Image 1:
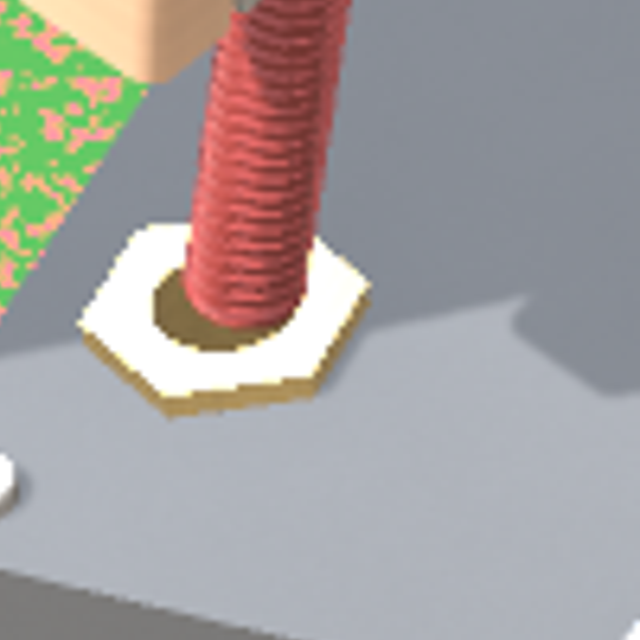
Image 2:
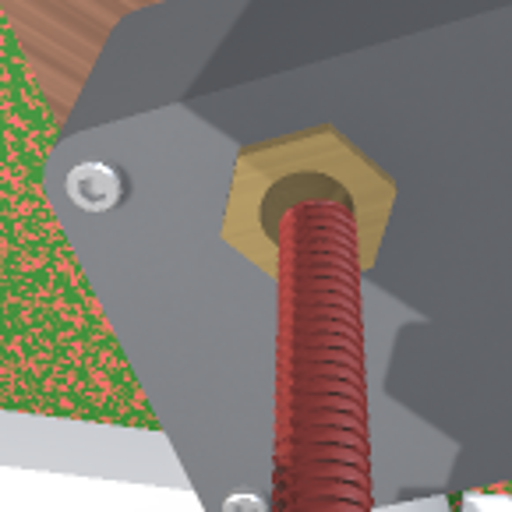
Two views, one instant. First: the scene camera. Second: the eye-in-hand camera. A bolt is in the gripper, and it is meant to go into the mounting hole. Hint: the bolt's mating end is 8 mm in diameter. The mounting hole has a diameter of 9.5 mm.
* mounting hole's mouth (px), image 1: (224, 302)
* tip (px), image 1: (243, 286)
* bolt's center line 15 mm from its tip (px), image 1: (266, 130)
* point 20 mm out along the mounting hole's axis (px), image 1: (195, 61)
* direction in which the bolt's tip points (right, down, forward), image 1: [-0.13, 0.63, 0.76]
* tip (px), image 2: (317, 226)
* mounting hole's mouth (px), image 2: (307, 214)
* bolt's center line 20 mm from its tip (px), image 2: (320, 386)
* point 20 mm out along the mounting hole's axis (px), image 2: (305, 332)
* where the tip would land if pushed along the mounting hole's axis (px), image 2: (317, 221)
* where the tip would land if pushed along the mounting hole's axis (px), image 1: (245, 297)

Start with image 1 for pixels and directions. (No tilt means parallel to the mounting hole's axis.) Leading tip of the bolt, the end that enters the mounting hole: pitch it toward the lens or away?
Toward the lens

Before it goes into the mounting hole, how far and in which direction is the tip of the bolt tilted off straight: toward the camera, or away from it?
8.9° away from the camera

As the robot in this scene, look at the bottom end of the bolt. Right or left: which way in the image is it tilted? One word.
left

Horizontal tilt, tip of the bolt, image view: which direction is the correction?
Right
